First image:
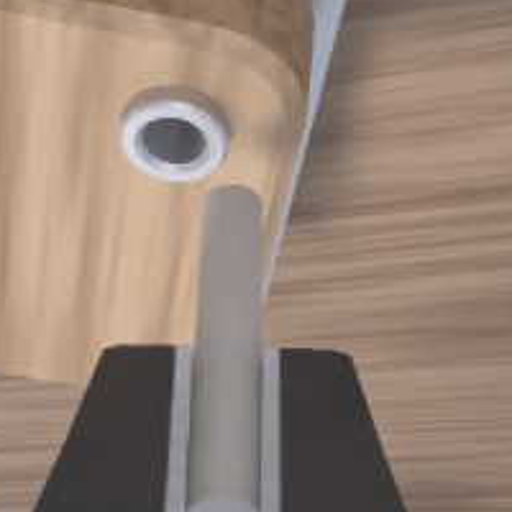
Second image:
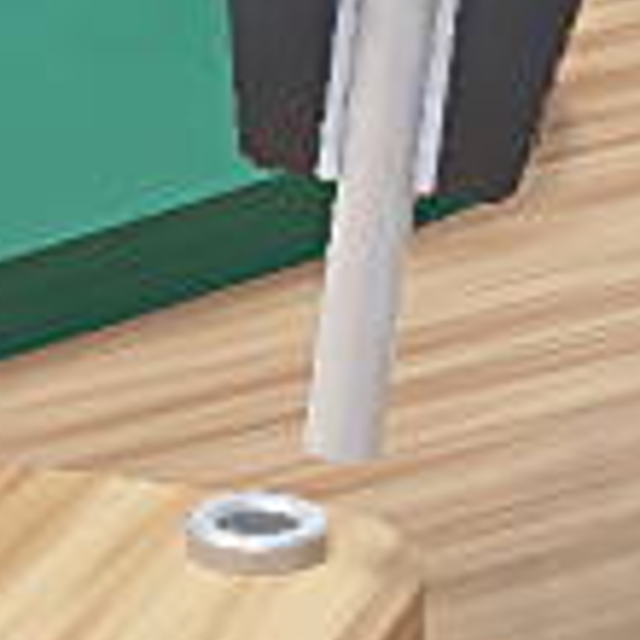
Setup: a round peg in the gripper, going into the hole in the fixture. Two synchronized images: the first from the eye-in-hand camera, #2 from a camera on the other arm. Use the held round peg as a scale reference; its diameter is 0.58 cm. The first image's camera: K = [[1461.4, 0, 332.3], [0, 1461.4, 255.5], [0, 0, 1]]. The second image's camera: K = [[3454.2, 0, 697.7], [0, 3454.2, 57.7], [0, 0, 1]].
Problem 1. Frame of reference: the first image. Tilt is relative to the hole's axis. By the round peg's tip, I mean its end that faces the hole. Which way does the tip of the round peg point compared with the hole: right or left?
Left

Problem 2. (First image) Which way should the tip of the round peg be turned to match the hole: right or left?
Right

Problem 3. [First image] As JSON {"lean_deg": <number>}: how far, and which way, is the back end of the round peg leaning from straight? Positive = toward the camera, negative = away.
{"lean_deg": 5}

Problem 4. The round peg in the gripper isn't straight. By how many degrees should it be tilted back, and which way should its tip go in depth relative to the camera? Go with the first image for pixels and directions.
5°, tip toward the camera
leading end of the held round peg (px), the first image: [232, 206]
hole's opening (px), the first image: [172, 145]
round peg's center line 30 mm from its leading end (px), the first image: [224, 455]
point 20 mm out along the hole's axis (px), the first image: [143, 302]
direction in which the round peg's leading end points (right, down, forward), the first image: [-0.03, -0.69, 0.73]
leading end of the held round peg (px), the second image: [342, 449]
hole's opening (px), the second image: [258, 516]
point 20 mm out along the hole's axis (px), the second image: [265, 265]
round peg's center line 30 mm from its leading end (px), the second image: [394, 58]
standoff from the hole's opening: 6.4 mm
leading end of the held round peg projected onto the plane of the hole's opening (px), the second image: [340, 529]
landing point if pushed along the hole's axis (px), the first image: [238, 159]

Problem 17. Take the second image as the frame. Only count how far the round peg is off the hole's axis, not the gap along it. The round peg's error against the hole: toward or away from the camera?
Toward
